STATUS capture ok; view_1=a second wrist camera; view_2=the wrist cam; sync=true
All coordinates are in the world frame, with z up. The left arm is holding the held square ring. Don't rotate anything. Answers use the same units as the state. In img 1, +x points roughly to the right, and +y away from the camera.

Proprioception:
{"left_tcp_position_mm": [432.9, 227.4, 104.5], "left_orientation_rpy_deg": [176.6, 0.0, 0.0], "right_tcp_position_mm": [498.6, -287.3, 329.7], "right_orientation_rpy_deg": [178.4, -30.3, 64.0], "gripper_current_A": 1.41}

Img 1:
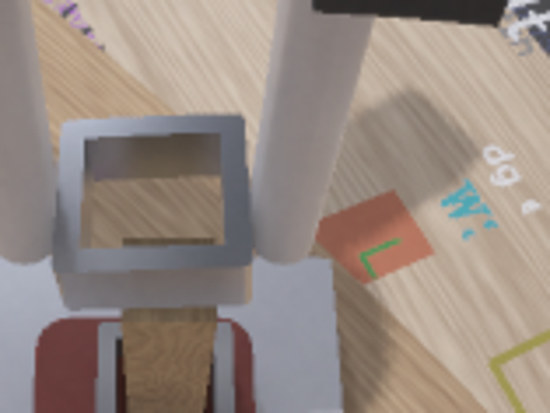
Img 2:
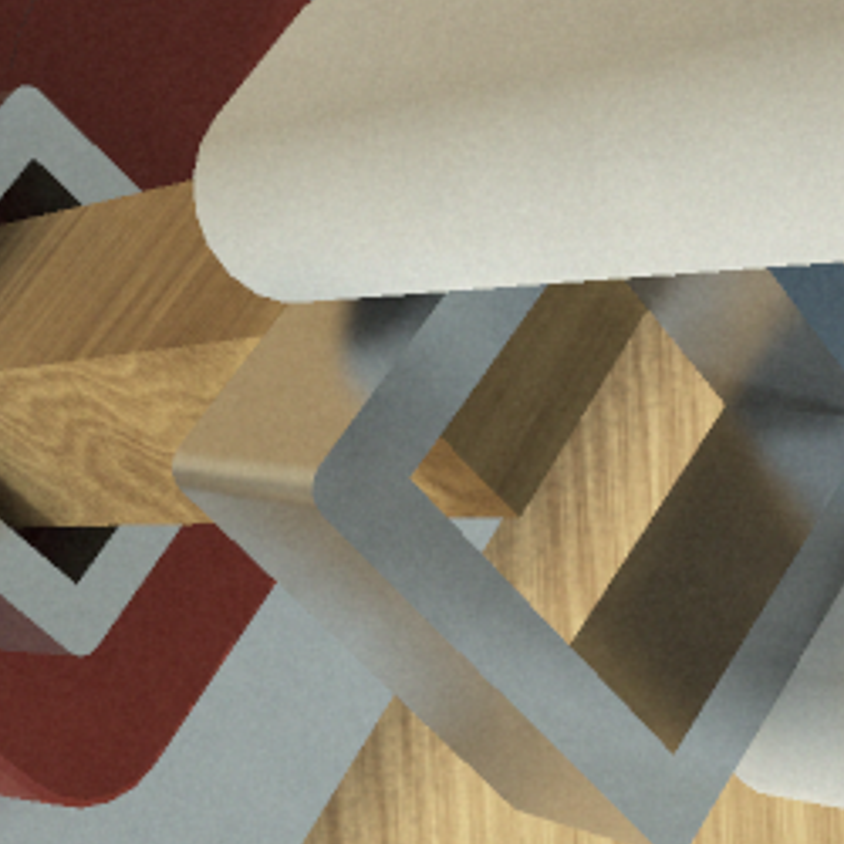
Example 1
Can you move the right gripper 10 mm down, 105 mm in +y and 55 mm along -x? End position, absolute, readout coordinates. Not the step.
[443.6, -182.3, 319.7]

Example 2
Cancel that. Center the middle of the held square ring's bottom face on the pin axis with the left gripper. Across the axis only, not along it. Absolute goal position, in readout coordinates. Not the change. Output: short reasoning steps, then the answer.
Now at [432.9, 227.4, 104.5]
Move by [2.0, -6.8, 0.0]
x: 432.9 + 2.0 = 434.9
y: 227.4 - 6.8 = 220.6
z: 104.5 + 0.0 = 104.5
Answer: [434.9, 220.6, 104.5]
